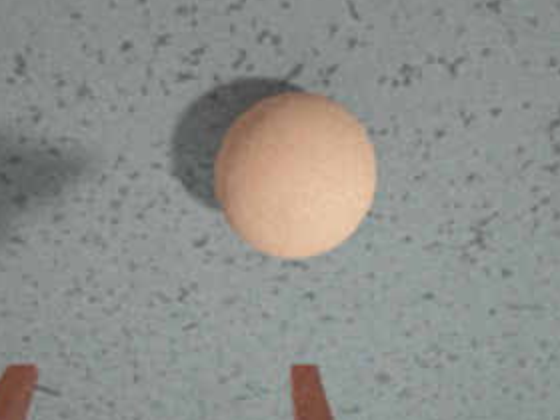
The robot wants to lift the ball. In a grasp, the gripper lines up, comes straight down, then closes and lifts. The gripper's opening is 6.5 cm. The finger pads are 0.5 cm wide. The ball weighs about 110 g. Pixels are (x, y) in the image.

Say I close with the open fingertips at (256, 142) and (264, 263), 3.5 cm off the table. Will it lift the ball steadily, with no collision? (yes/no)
no
